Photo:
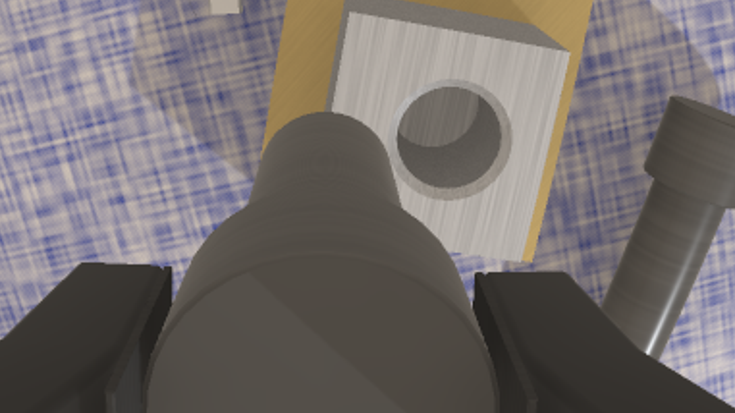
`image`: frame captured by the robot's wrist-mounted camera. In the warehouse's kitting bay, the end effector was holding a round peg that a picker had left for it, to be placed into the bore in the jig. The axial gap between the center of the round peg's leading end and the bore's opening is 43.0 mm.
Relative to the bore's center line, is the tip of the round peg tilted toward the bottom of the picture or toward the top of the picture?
down

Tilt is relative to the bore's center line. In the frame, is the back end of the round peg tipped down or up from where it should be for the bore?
up

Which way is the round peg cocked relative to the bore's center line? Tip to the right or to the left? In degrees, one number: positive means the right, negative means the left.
0

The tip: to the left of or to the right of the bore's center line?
left

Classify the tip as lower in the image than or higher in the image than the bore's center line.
higher

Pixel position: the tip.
[325, 177]

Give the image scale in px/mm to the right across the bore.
4.8

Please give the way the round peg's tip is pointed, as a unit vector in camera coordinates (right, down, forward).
[-0.01, -0.17, 0.99]

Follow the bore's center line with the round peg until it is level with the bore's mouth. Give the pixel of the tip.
[325, 115]
